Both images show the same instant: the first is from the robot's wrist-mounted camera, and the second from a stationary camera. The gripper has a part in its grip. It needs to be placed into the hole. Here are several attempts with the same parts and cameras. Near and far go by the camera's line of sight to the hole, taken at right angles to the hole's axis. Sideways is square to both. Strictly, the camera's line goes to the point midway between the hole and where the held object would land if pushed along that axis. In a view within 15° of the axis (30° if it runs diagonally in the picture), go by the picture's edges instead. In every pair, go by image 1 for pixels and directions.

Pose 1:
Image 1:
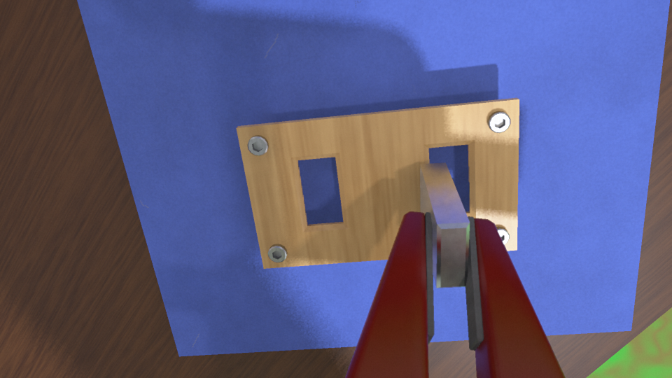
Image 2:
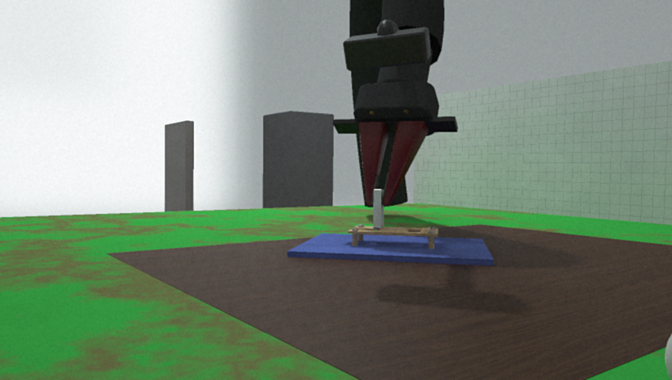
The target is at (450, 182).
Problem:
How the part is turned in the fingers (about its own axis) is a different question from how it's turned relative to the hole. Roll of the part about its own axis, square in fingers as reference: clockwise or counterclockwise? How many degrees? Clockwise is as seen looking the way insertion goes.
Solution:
Counterclockwise, 9°
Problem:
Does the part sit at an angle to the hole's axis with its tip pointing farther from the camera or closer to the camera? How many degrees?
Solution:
Closer, 4°

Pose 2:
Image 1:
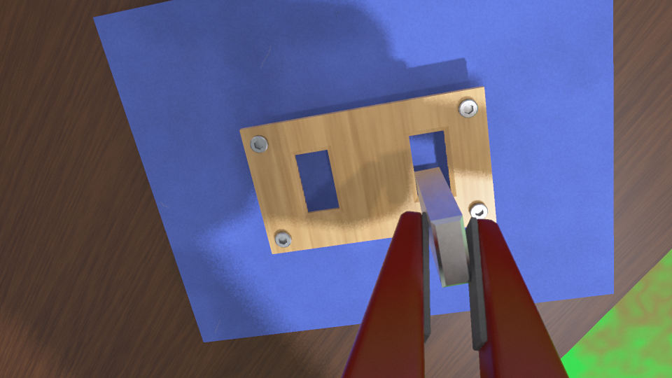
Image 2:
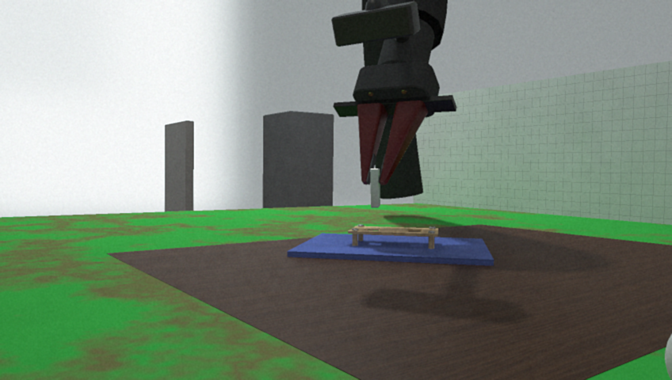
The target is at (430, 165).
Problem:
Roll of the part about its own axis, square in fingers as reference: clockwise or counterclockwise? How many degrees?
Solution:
Counterclockwise, 18°

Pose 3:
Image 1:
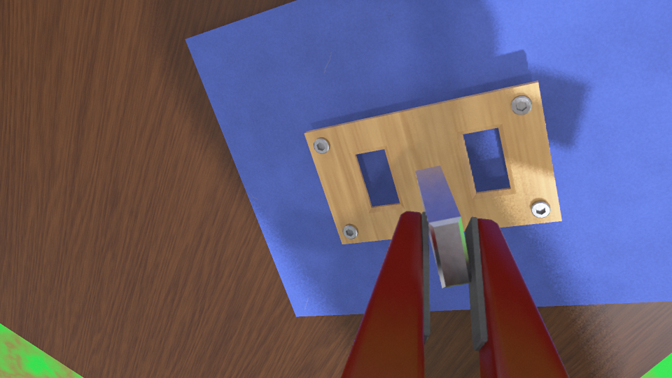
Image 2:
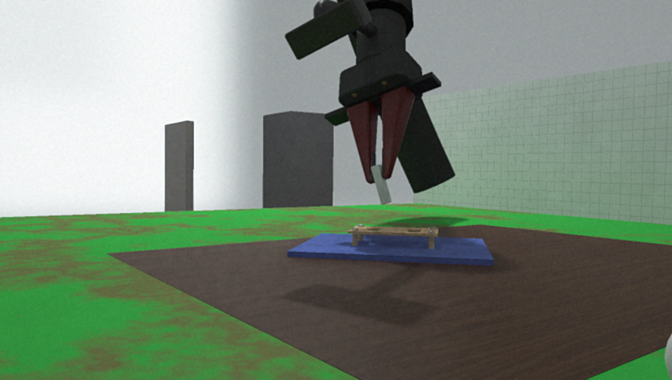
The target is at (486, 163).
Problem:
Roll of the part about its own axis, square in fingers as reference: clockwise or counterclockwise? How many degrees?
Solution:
Counterclockwise, 19°
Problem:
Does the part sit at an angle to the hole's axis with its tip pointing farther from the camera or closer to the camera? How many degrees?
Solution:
Farther, 7°

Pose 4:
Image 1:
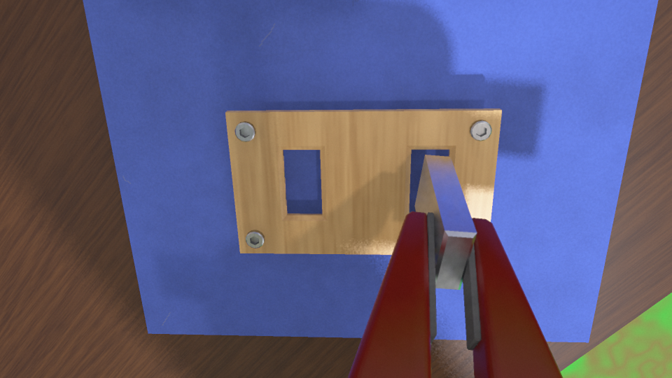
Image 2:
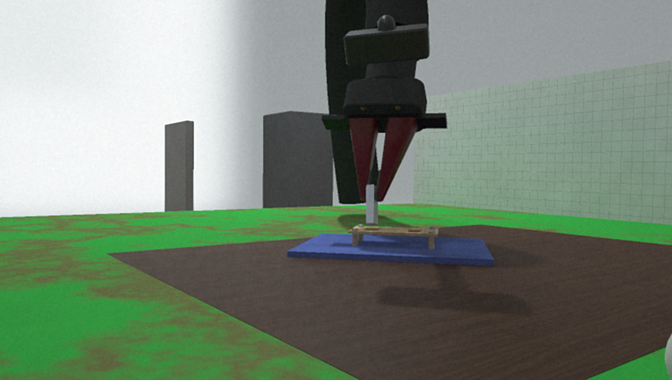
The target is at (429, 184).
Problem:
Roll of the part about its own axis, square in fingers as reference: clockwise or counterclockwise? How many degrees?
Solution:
0°
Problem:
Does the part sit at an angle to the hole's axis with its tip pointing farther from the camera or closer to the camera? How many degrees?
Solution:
Closer, 11°

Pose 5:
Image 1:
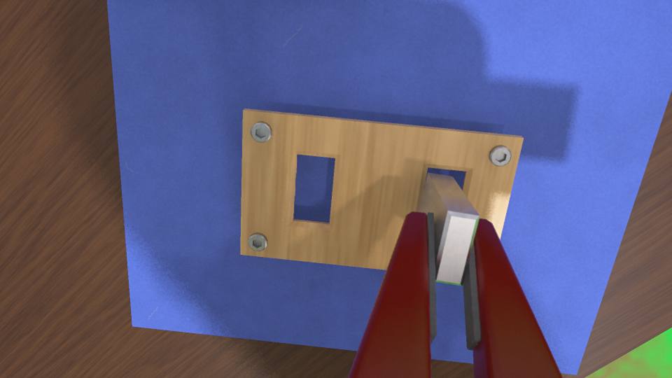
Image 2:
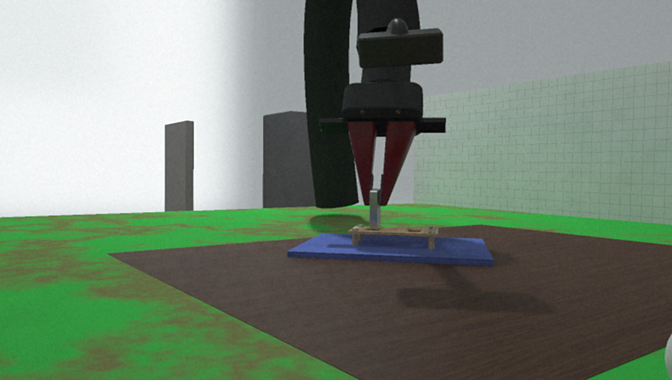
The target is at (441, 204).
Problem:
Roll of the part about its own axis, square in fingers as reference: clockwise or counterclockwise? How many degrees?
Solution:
Clockwise, 3°
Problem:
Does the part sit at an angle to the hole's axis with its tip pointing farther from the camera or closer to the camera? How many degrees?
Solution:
Farther, 5°

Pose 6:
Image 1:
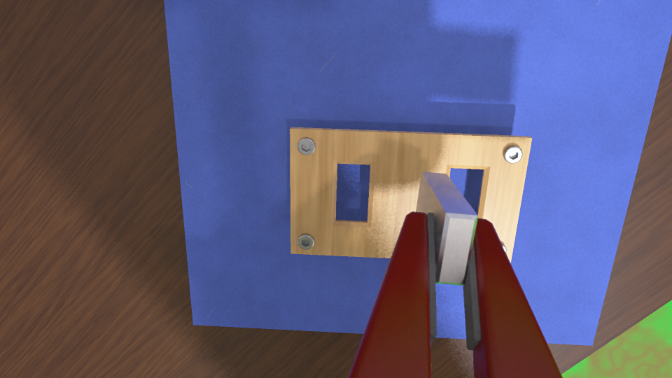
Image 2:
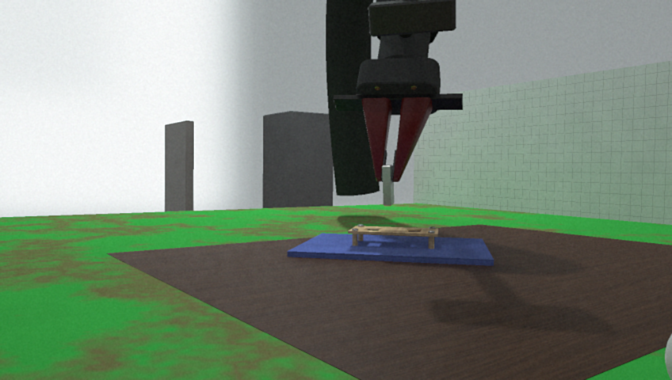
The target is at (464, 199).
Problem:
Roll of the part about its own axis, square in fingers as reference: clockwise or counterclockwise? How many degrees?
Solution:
0°
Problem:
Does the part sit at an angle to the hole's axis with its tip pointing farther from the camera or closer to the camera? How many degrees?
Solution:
Farther, 2°
